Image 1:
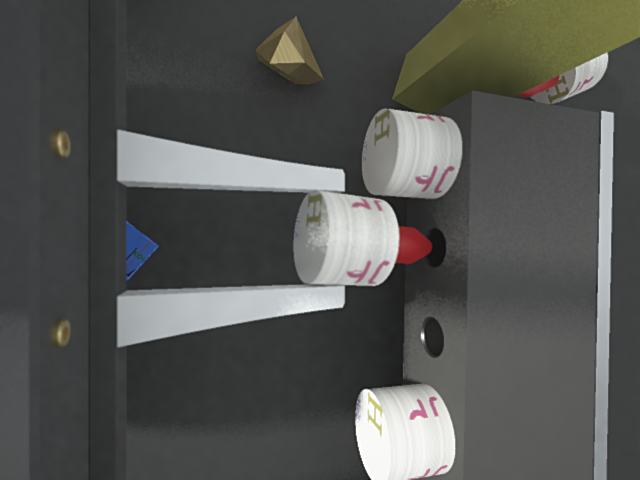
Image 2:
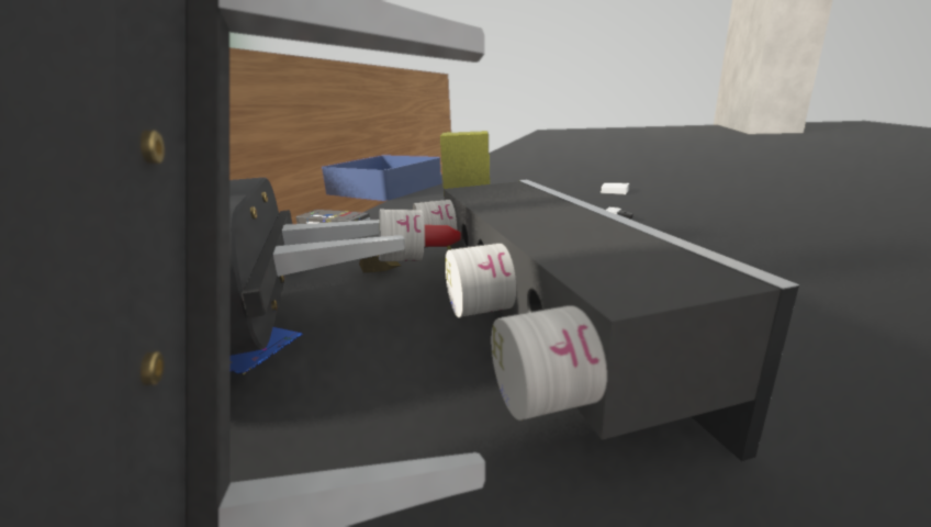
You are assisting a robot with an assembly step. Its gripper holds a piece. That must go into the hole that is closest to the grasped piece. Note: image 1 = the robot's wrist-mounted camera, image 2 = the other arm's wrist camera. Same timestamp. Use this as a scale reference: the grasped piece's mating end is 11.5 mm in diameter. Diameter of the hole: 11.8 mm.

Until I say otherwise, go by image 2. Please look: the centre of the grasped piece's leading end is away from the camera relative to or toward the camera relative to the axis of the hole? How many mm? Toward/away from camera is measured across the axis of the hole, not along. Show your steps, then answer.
Image 2: tip at (459, 236), hole at (464, 235)
Image 1: tip at (426, 247), hole at (434, 247)
Let g be the gap along the axis, d the offset away from image 2's camera, and s the offset downward in image 2
s ≈ 0.0 mm
In image 2 it looks 2.6 mm out along the axis: 0.97 g + 0.24 d = 2.6
In image 1 it looks -0.2 mm across the axis (down is positive): -0.95 d + 0.3 s = -0.2
Solving: g = 2.6 mm, d = 0.2 mm
Answer: Away, 0.2 mm
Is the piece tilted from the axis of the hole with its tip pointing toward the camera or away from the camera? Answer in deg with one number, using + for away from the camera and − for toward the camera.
-1
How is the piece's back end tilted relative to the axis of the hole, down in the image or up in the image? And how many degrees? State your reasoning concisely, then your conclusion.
Tip at (459, 236)
30 mm back along its center line: (402, 235)
If it were straight, that would be at (402, 243)
The difference has a component of 7.8 px up in the image
At about 1.97 px/mm, that's 7.8 / 1.97 = 4.0 mm
Its back end leans asin(4.0 / 30) = 8° that way, so its tip points down in the image
Answer: Up, 8°
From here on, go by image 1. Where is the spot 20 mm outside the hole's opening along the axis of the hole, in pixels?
(378, 246)
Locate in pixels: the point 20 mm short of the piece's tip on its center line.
(374, 242)
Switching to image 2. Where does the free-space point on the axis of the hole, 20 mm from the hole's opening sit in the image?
(427, 240)
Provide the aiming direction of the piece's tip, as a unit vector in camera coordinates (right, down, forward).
[0.98, 0.00, 0.22]
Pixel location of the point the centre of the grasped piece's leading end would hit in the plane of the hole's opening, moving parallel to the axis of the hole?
(464, 235)
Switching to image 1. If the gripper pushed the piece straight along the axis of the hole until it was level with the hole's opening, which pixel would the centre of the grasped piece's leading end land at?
(434, 247)
